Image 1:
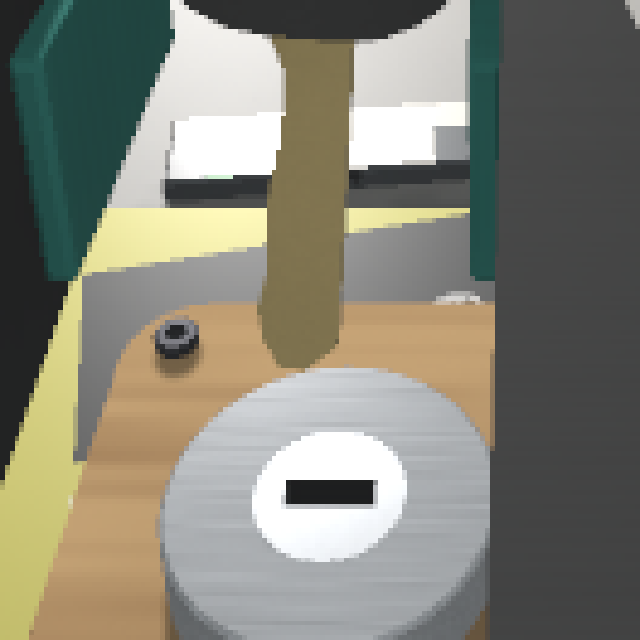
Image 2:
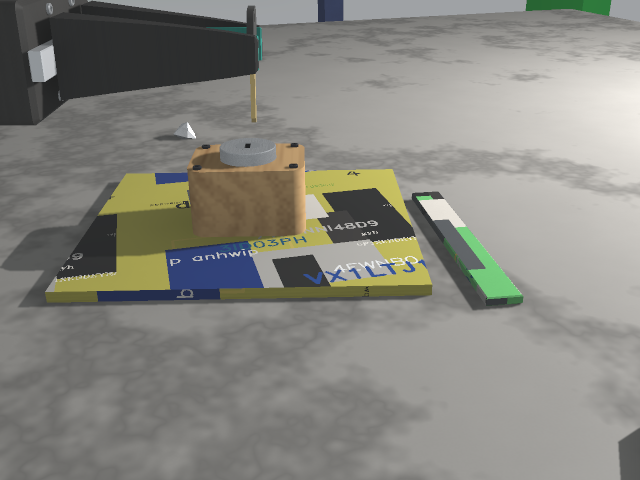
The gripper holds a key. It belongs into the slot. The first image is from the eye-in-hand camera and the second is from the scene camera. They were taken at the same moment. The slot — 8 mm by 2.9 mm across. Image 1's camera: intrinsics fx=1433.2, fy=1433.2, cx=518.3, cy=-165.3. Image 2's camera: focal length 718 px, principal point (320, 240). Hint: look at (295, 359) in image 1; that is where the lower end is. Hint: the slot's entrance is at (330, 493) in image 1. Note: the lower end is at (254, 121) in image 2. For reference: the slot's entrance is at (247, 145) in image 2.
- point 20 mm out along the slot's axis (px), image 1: (316, 321)
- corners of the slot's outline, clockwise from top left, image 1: (287, 479), (377, 479), (374, 508), (282, 508)
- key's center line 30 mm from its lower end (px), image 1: (305, 65)
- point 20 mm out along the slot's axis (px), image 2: (245, 107)
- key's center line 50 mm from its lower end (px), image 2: (251, 23)
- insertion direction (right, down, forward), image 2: [0.01, 0.91, 0.41]
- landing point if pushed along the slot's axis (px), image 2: (255, 143)
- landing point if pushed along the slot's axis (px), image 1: (304, 458)
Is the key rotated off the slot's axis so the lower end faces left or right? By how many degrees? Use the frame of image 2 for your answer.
left, 1°
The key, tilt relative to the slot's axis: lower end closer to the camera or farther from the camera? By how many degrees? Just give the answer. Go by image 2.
farther, 5°
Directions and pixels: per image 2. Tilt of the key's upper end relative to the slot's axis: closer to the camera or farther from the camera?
closer
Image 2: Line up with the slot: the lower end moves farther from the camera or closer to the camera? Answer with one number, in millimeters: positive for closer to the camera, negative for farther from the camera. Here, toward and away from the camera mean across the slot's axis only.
2.4
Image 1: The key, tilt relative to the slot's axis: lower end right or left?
left
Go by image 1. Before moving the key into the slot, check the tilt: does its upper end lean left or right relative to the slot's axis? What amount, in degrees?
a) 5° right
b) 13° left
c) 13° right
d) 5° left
a
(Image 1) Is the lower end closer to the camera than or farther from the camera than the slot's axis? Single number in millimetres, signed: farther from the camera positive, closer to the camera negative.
4.2
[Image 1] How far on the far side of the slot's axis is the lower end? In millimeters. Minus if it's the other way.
4.2
